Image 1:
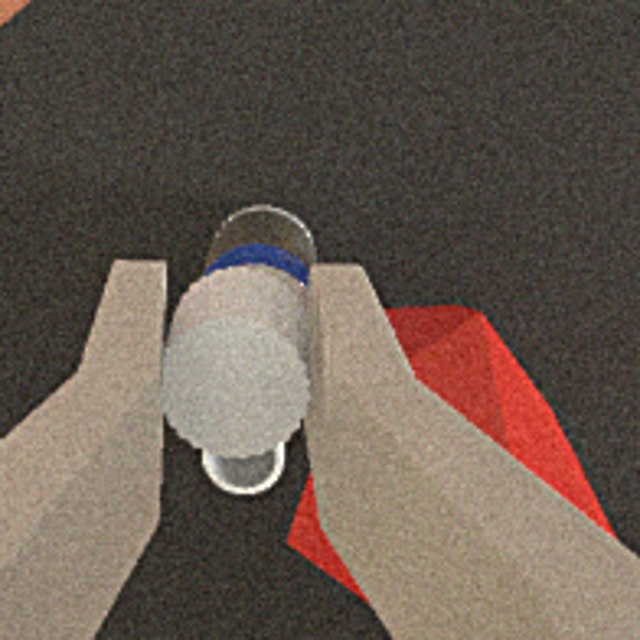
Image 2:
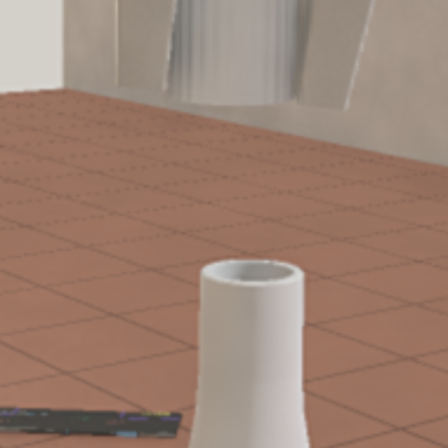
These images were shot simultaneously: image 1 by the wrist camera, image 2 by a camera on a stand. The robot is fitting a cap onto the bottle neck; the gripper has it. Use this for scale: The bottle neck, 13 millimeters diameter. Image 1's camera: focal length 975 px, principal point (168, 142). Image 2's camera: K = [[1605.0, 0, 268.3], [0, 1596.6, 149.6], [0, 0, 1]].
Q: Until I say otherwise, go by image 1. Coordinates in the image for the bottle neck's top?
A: (242, 457)
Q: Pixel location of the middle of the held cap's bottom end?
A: (240, 330)
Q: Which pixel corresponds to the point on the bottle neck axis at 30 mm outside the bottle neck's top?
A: (230, 577)
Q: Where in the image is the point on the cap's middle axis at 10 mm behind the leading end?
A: (236, 362)
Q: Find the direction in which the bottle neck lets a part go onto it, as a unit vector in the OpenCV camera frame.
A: [0.13, -0.20, 0.97]
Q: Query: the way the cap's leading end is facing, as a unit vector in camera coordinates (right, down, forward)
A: [0.13, -0.21, 0.97]
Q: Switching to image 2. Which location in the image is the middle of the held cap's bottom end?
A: (231, 96)
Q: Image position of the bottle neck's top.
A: (252, 271)
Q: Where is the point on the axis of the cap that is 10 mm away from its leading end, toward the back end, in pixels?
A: (232, 26)
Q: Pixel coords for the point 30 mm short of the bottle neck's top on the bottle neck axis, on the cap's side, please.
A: (256, 33)
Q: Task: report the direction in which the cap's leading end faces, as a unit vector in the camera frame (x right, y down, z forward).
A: [-0.02, 0.98, 0.18]
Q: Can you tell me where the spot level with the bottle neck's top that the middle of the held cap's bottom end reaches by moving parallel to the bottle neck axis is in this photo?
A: (229, 223)
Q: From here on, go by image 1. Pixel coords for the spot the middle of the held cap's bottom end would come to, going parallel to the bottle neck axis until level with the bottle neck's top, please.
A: (246, 283)
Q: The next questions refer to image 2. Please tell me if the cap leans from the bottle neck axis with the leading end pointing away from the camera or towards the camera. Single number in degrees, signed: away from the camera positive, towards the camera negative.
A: 0.9
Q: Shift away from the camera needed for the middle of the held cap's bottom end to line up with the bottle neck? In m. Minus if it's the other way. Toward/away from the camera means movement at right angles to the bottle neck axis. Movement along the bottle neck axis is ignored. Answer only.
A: -0.0290
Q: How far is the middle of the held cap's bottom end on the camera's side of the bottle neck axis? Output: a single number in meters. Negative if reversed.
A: -0.0290
